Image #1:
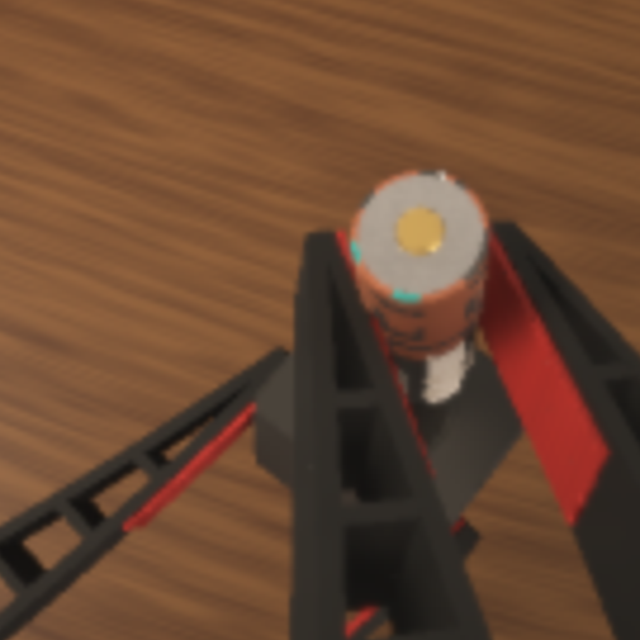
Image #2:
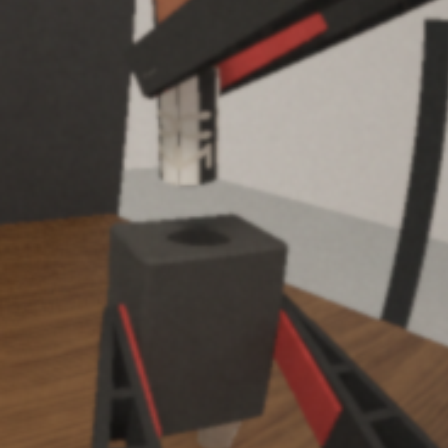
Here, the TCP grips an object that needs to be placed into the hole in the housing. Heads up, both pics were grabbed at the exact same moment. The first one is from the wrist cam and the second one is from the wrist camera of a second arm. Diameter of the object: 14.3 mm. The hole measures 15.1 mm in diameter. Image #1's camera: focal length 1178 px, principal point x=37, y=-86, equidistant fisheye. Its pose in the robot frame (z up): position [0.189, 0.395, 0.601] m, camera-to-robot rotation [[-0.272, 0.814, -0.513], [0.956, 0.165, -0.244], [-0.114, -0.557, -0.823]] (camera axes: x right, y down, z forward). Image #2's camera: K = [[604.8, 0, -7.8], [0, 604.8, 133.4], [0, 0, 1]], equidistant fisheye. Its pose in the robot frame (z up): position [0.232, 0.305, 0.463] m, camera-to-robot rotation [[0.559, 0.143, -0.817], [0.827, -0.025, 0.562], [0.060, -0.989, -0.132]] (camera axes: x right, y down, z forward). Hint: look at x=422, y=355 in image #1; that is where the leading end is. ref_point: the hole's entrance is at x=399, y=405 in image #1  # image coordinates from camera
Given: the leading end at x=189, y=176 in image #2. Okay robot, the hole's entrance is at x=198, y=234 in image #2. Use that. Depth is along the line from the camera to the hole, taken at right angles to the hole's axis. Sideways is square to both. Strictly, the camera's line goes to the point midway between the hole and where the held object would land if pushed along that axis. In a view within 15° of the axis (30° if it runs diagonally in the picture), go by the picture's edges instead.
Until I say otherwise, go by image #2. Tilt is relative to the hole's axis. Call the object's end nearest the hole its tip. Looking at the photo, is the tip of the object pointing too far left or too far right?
It's pointing too far right.
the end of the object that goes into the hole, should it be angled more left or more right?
left
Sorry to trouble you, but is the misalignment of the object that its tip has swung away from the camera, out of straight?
Yes
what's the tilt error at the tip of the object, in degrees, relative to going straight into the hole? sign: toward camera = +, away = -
-7°
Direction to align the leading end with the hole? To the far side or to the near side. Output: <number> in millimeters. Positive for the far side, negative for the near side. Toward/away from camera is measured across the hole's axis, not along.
-4
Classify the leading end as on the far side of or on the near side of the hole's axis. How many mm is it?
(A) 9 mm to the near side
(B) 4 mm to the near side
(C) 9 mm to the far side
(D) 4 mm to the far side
D
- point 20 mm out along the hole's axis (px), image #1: x=414, y=371
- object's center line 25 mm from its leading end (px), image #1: x=422, y=304
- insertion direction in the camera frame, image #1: [0.17, 0.60, 0.78]
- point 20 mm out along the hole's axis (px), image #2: x=202, y=149
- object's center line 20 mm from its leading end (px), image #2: x=187, y=92
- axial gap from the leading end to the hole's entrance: 13 mm
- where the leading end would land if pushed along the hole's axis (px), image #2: x=186, y=228
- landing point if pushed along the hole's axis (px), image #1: x=412, y=377
